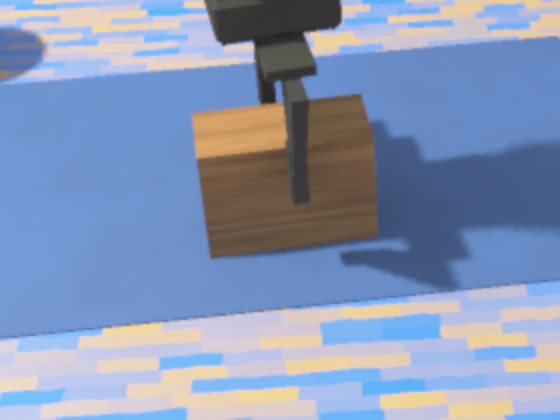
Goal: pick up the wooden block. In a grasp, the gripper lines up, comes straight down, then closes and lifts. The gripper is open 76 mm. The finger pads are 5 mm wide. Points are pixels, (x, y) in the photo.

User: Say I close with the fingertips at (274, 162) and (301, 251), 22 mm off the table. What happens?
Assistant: It's held firmly, and lifts cleanly.
